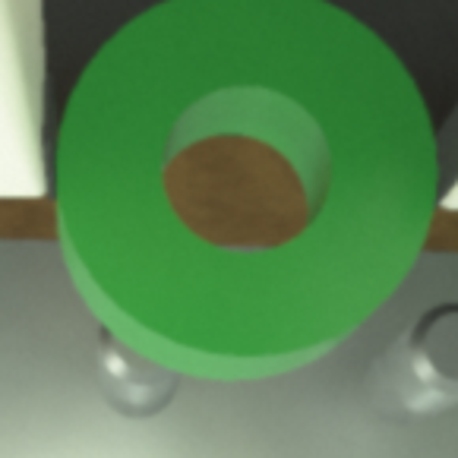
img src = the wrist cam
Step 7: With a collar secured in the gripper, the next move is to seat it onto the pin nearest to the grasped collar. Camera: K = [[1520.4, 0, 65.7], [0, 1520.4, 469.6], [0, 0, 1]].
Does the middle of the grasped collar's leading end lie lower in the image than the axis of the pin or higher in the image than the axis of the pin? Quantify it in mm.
lower, 3 mm
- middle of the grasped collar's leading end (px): (230, 209)
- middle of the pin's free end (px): (145, 337)
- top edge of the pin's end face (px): (145, 303)
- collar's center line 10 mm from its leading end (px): (241, 180)
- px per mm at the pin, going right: 6.3
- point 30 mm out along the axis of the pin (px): (153, 298)
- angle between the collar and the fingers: 1 degree

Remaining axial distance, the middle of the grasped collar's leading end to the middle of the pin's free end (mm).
Hard to tell when looking along the axis: roughly 71 to 96 mm. A side view would settle it.
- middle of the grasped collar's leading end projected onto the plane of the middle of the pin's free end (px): (179, 358)
